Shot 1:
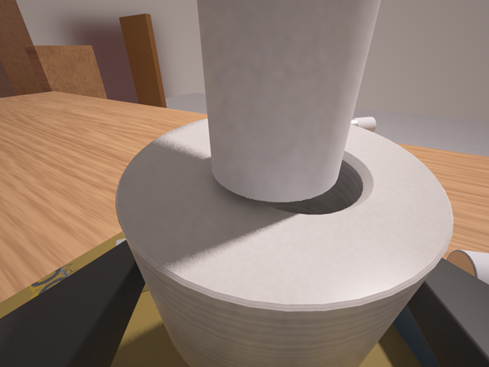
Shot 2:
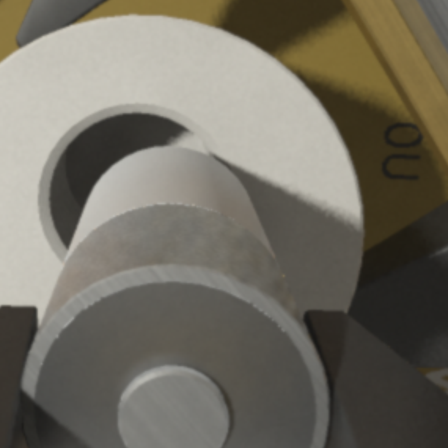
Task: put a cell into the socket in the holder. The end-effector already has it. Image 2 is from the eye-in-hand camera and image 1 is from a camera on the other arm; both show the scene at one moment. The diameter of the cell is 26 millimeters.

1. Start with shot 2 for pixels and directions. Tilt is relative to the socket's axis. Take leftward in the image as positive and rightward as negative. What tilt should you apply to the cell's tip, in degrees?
2.6°
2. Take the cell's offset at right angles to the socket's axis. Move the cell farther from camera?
No
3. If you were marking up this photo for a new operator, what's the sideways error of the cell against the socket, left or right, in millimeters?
Right, 4.3 mm
